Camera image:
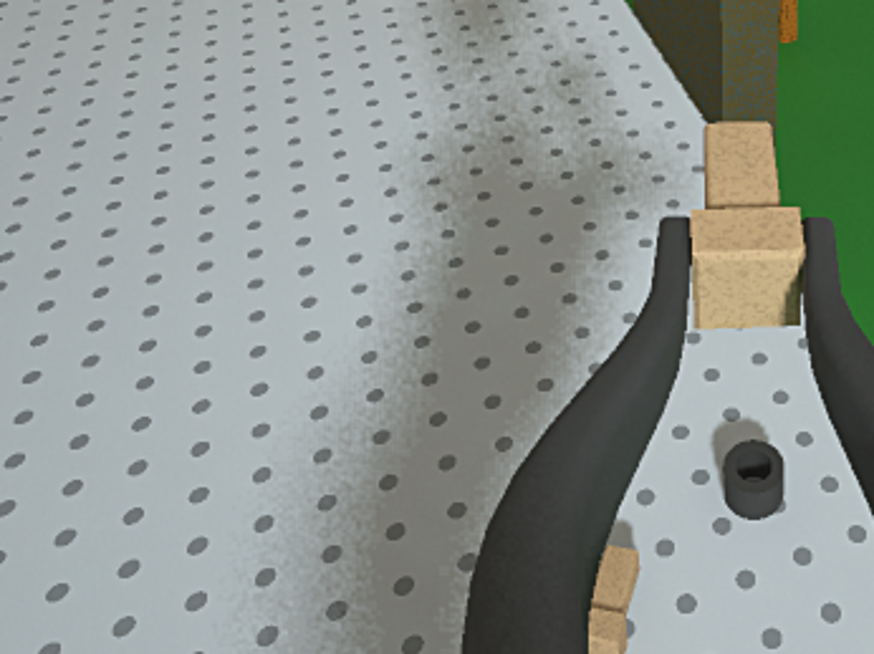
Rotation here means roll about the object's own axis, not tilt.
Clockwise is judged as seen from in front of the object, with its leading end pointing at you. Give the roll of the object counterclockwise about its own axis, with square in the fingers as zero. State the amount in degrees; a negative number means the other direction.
0
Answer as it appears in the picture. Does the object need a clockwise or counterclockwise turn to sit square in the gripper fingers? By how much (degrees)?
0 degrees
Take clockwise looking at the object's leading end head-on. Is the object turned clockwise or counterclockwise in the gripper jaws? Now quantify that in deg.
0 degrees
